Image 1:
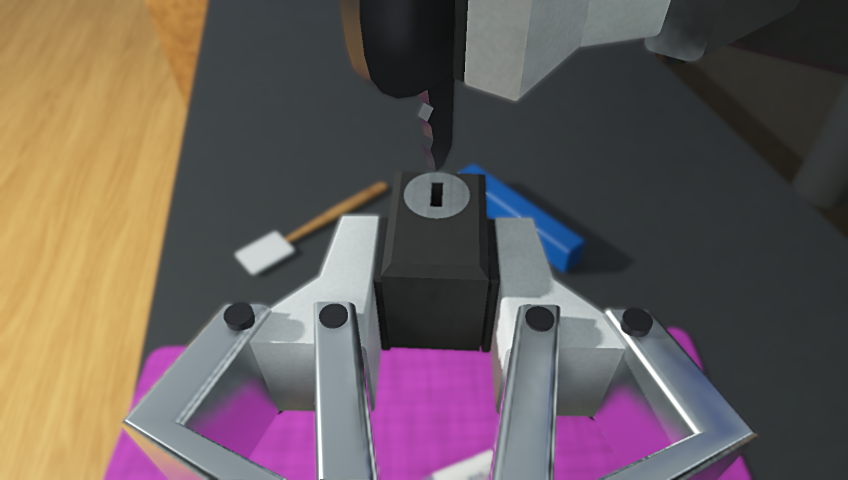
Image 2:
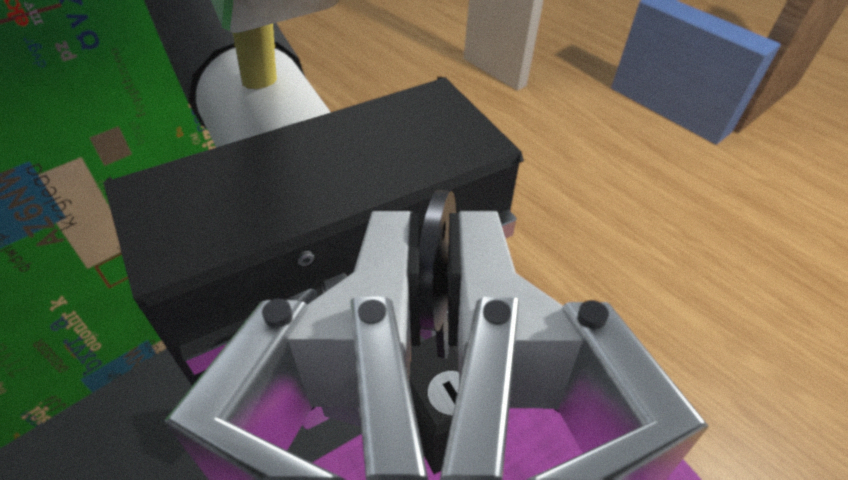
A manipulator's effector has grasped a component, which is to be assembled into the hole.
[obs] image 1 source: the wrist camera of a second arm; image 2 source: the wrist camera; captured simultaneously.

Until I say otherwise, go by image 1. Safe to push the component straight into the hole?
Not yet. Swing the component's back end 6 deg away from the viewer, pivoting on its tip. Turn it 39 deg anticlockwise, as seen from its back end. Shift the component 5 mm away from the viewer. Then slide it straight in.
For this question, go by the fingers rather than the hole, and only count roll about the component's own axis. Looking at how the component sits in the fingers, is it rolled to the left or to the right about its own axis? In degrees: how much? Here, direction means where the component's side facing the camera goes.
left, 11 deg
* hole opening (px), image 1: [436, 194]
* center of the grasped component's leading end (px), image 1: [435, 165]
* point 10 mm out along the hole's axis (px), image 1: [437, 152]
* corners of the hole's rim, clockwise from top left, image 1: [431, 182], [443, 182], [442, 207], [430, 206]
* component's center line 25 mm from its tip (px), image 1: [435, 30]
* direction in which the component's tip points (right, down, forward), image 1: [0.02, 0.58, 0.82]
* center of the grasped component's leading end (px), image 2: [444, 355]
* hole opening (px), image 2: [451, 392]
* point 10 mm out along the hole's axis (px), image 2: [452, 371]
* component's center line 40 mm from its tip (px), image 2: [436, 229]
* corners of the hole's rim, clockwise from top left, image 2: [441, 384], [449, 380], [462, 400], [454, 404]
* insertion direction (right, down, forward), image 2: [0.01, 0.69, 0.72]
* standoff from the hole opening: 11 mm
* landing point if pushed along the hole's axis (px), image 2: [443, 378]
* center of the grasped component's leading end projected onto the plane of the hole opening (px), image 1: [435, 212]
